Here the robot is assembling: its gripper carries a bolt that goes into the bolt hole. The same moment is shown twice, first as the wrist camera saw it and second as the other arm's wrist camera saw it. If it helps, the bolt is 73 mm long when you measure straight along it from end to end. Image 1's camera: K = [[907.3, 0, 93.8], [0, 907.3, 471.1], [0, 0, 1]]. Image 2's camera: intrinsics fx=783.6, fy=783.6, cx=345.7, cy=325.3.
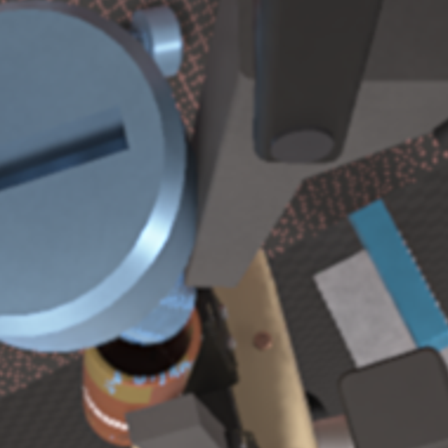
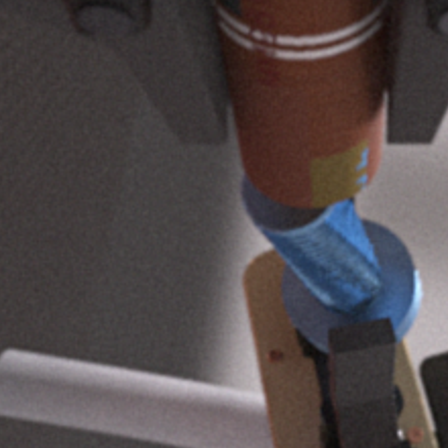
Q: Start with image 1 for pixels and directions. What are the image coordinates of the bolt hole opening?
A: [142, 329]

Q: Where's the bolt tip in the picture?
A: [149, 297]

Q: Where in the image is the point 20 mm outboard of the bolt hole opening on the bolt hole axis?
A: [150, 284]

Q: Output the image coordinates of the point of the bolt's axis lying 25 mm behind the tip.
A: [119, 268]

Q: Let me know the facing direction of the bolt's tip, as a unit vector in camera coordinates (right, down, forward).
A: [0.22, -0.02, 0.97]

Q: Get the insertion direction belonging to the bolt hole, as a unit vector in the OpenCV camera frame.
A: [-0.01, 0.19, 0.98]

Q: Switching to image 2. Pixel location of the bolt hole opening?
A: [311, 152]

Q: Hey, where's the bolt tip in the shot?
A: [288, 184]

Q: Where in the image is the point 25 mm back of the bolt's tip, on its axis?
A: [320, 236]

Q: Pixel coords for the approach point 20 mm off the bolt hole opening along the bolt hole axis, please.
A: [315, 231]

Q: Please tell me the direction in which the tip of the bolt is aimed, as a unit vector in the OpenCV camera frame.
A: [-0.15, -0.20, -0.97]

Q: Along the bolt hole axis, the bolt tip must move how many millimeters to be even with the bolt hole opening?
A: 5 mm

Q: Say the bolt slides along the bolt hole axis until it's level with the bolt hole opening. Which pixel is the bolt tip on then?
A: [286, 161]

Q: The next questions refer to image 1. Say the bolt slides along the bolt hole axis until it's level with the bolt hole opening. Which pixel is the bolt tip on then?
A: [146, 308]

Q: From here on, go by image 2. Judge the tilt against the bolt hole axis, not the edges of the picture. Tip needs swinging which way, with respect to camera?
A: Away from the camera.

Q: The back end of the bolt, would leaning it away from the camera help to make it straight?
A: No

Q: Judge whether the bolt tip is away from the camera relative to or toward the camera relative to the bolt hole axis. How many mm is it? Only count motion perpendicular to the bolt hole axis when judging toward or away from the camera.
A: Toward, 1 mm

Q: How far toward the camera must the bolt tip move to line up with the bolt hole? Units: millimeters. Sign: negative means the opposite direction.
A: -1

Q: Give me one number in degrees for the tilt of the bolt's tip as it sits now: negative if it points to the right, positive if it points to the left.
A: +10°

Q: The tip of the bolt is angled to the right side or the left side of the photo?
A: It is angled to the left side.
